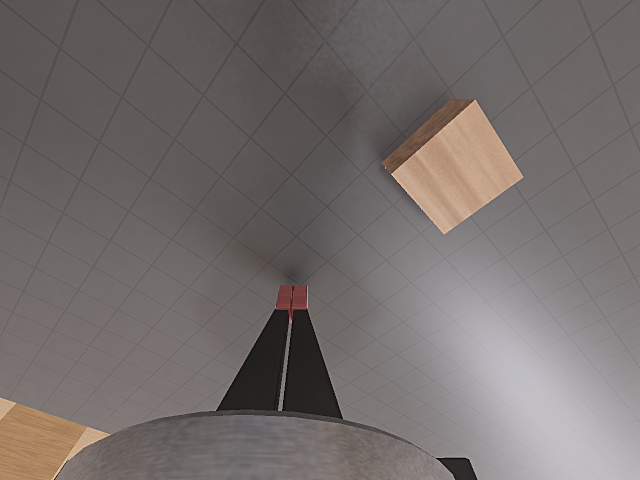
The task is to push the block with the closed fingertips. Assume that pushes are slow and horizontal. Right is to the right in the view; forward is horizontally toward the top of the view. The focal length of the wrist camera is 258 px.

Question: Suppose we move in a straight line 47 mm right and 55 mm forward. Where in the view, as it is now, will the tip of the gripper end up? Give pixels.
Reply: [418, 172]

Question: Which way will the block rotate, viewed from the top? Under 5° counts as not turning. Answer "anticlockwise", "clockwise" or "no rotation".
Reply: clockwise

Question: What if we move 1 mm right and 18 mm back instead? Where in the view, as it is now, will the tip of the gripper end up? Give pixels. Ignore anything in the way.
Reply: [297, 320]

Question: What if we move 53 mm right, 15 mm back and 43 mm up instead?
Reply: [440, 410]
